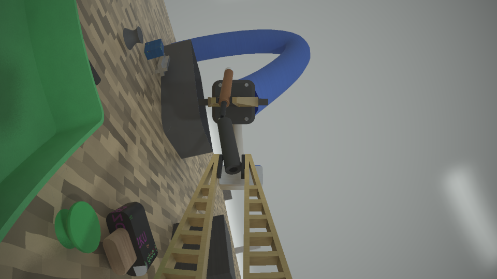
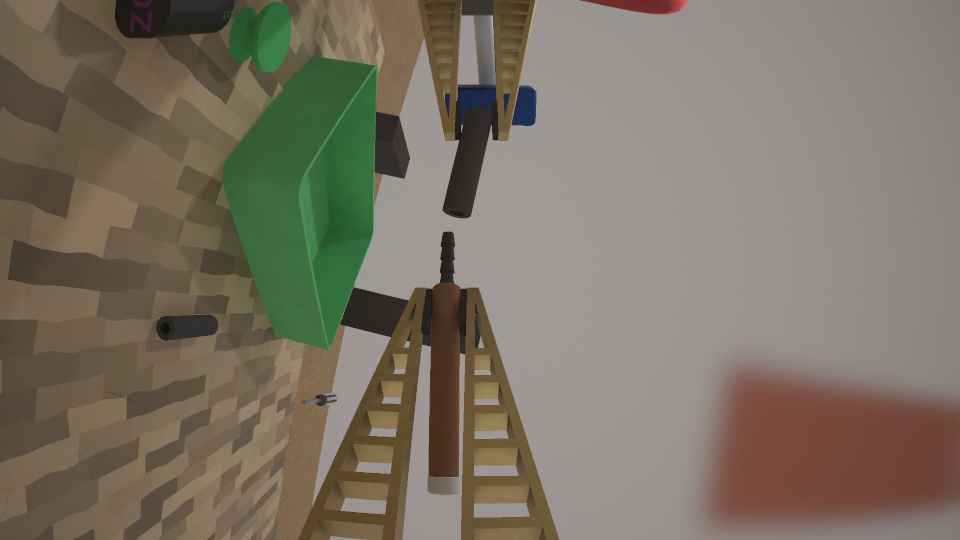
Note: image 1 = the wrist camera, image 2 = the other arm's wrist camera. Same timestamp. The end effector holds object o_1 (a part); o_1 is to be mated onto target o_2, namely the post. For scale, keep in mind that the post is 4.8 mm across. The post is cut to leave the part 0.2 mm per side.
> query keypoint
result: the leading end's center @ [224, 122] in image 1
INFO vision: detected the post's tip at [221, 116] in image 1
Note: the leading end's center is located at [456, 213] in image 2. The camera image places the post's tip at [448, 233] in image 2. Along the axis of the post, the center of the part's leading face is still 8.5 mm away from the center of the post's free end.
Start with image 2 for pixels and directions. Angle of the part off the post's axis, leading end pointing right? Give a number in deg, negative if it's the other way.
-11
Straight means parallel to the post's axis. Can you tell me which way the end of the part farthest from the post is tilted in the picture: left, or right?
Right
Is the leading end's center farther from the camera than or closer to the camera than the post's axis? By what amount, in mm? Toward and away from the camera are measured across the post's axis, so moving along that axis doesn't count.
1 mm farther
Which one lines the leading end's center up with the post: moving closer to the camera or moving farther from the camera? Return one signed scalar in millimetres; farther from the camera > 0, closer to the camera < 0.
-1
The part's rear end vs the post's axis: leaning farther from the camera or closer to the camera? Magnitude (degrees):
10 degrees closer
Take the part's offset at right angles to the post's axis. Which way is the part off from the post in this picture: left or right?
right
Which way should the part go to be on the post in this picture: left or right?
left
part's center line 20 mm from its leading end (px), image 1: [228, 144]
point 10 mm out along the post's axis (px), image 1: [220, 125]
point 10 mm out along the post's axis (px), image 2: [449, 207]
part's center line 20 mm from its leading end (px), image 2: [468, 161]
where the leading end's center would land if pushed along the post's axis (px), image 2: [456, 235]
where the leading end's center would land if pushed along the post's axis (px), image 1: [225, 115]
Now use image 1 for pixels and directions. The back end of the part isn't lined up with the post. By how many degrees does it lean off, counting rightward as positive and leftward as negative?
+13°
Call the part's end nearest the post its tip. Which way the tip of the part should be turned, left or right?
It should be turned to the right.
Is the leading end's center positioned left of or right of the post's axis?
right
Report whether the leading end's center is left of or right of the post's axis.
right
